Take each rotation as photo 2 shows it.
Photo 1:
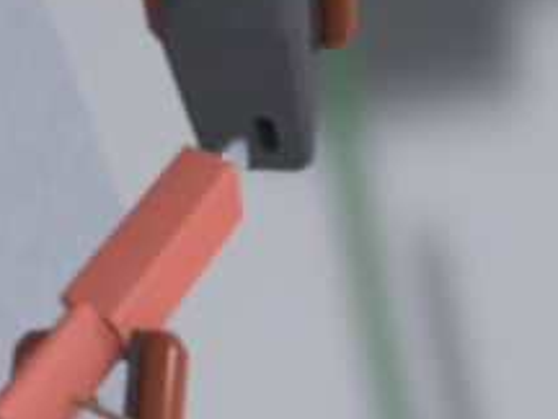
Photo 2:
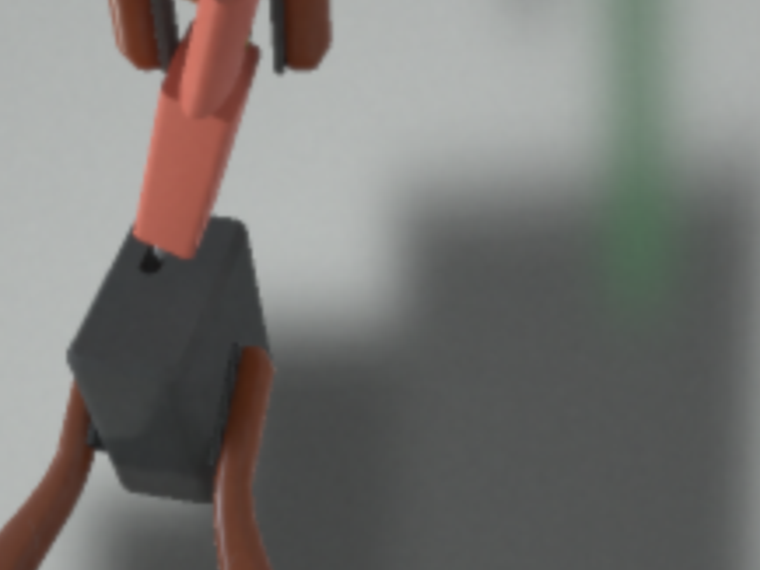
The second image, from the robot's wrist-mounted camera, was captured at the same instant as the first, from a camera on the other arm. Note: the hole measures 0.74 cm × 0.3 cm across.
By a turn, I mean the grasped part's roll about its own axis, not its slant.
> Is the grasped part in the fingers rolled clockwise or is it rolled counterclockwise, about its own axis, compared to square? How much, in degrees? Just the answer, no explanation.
Clockwise, 13.1°

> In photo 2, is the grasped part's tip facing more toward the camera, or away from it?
Away

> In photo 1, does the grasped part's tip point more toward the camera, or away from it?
Away

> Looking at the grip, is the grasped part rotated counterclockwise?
No
